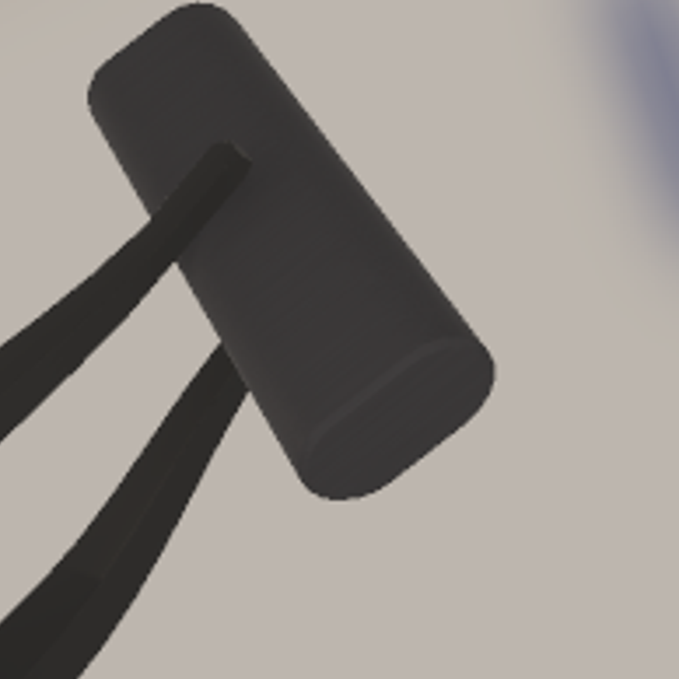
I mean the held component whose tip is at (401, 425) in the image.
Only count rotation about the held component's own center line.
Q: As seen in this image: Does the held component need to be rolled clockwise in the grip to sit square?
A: no
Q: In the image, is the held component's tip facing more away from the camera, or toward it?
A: toward
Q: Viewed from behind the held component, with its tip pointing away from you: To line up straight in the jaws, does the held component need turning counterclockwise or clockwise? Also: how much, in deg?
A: clockwise, 13°
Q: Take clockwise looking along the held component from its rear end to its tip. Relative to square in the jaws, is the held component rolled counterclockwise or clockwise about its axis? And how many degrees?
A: counterclockwise, 13°
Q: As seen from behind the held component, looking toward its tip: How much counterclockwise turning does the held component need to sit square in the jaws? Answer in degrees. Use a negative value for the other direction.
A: -13
